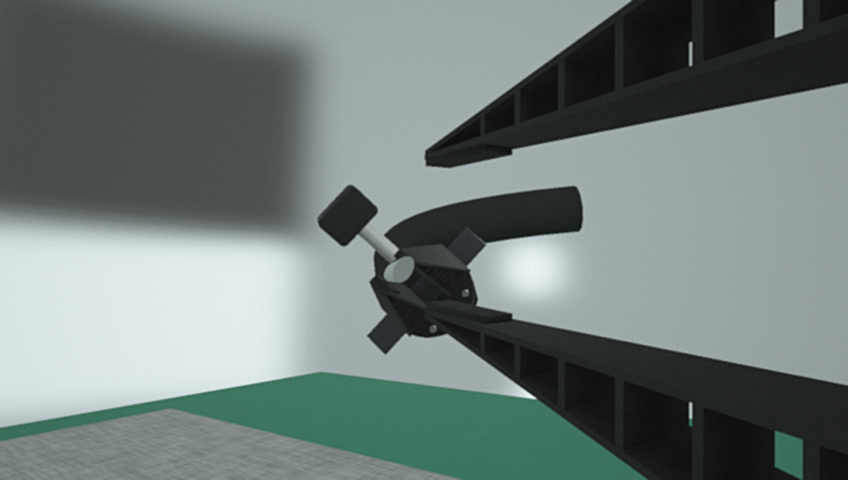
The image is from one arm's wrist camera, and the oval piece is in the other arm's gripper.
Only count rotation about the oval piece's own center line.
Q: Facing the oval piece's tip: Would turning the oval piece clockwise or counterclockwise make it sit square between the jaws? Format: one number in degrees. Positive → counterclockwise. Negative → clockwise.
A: -10.8
